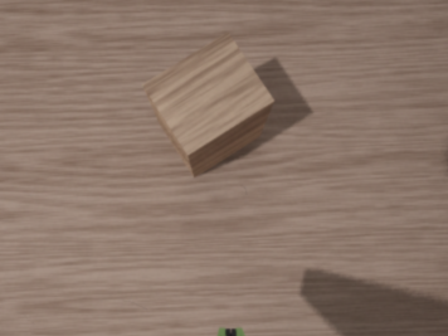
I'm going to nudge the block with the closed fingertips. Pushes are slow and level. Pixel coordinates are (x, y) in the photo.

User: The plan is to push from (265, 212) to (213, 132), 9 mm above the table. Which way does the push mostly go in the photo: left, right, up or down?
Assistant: up

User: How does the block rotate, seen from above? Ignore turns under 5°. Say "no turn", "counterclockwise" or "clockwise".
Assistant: no turn
